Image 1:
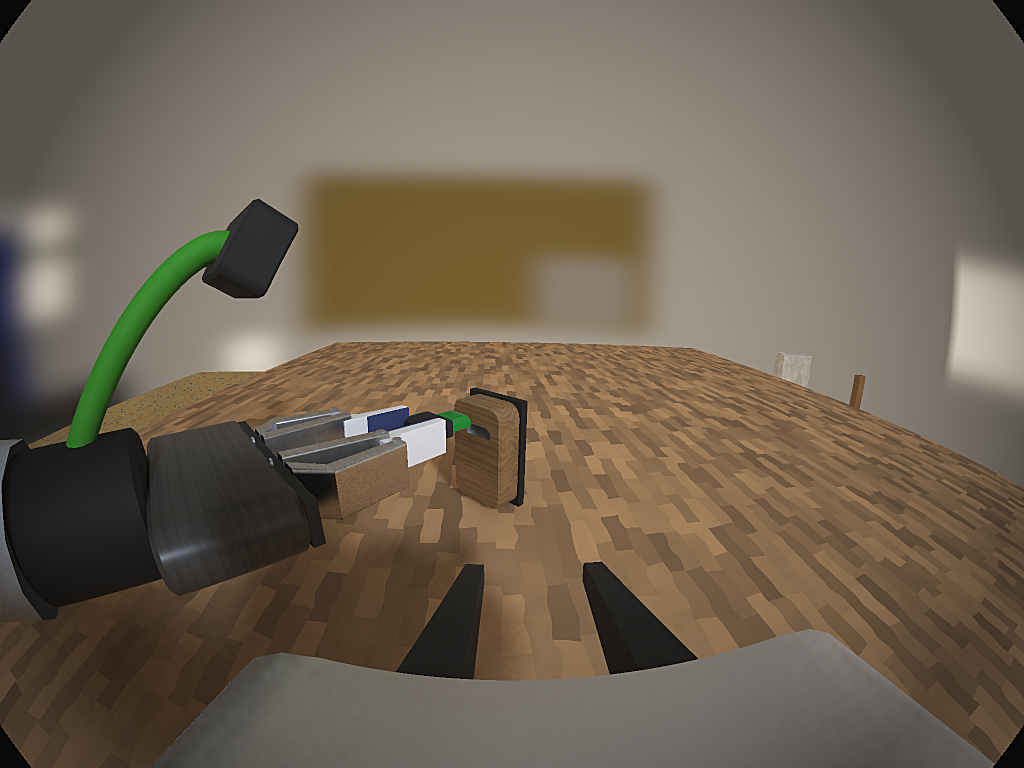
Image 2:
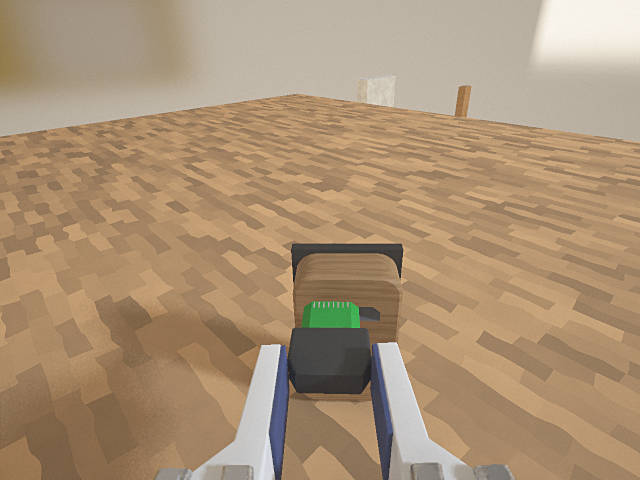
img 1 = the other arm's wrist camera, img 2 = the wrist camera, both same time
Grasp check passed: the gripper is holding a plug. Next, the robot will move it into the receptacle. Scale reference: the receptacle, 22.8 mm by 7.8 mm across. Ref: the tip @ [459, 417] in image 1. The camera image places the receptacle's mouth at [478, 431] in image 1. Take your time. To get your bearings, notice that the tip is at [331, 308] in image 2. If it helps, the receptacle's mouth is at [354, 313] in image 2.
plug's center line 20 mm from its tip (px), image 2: [330, 343]

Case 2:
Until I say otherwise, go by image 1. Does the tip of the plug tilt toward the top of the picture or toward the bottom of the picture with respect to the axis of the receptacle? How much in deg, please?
0°
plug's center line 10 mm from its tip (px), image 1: [448, 420]
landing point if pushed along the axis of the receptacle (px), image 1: [468, 414]
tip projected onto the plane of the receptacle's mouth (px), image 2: [331, 296]

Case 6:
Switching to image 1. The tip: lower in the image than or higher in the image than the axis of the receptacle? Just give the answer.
higher

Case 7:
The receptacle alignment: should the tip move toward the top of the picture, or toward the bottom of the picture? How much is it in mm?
down, 12.8 mm
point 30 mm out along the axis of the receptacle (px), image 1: [444, 442]

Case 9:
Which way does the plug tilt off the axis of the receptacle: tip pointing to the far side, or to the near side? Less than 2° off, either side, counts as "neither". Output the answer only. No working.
neither

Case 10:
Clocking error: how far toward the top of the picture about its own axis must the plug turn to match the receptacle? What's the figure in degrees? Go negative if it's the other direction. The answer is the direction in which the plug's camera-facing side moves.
0
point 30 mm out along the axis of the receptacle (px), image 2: [357, 367]

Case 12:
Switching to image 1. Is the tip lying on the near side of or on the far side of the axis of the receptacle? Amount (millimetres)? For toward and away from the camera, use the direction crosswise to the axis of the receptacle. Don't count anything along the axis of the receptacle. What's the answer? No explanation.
far side, 4.6 mm

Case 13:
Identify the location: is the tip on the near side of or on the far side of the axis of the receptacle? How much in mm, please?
far side, 4.6 mm
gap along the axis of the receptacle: 8.0 mm

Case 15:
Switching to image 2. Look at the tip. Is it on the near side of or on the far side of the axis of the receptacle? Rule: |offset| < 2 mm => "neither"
near side

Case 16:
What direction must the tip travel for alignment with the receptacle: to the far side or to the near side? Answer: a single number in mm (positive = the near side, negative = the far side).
-9.6
